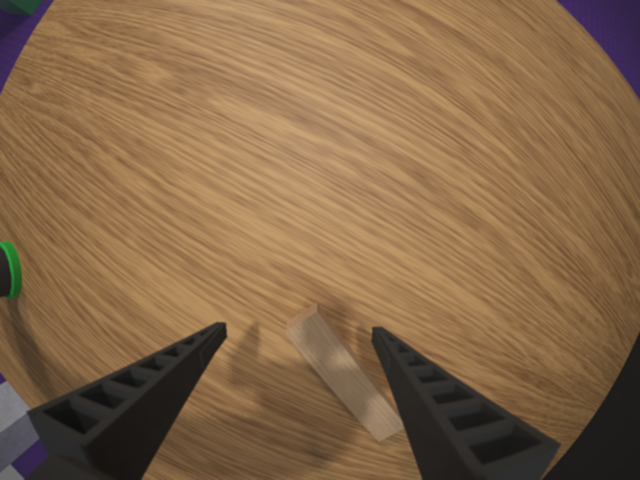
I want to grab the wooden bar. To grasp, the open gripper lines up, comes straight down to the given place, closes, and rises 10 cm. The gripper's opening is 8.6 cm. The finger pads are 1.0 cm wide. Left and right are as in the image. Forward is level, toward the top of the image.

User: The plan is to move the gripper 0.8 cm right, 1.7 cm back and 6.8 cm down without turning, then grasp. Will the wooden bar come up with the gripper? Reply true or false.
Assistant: false

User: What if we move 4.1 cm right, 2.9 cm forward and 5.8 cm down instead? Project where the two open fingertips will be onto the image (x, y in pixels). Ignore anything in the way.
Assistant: [299, 266] and [410, 267]

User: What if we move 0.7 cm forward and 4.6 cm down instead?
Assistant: [245, 297] and [361, 300]
